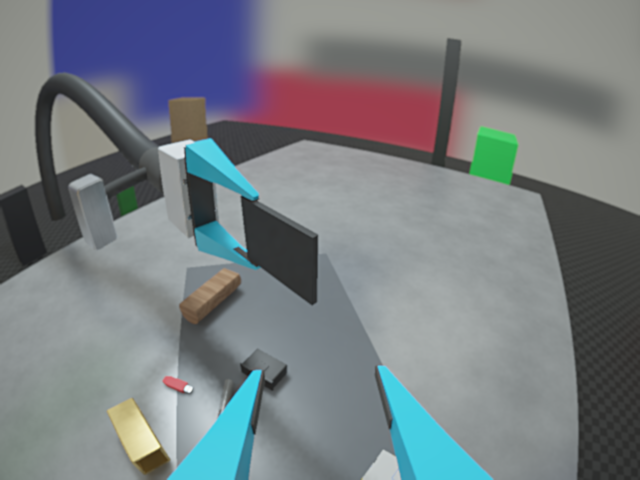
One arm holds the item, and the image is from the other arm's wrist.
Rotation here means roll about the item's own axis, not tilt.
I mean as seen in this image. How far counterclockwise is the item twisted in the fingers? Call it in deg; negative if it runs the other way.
3
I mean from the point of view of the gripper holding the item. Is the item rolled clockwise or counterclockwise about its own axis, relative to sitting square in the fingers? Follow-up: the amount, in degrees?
Clockwise, 3°
